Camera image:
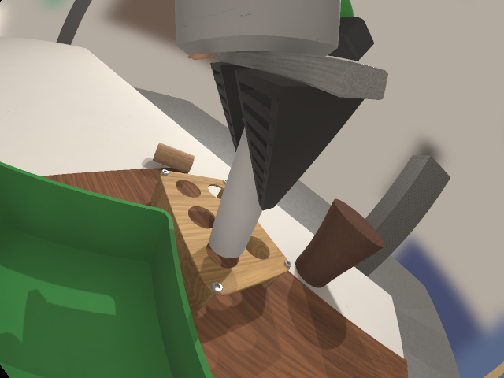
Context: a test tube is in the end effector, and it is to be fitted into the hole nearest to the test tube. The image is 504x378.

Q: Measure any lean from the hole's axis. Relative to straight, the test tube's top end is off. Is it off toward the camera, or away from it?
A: toward

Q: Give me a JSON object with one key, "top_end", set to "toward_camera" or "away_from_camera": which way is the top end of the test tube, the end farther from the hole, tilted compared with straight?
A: {"top_end": "toward_camera"}

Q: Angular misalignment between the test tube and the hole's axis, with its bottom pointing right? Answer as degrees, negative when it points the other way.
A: 11

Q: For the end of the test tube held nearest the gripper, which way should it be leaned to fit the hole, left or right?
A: right
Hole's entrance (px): (222, 253)
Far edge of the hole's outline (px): (229, 244)
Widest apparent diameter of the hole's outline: 36 px
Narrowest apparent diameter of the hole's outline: 24 px
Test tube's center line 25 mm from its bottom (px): (237, 214)
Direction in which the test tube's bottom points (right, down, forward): [-0.34, 0.85, 0.41]
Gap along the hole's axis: 9 mm
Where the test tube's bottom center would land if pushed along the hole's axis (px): (220, 253)
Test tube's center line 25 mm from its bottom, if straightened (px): (246, 217)
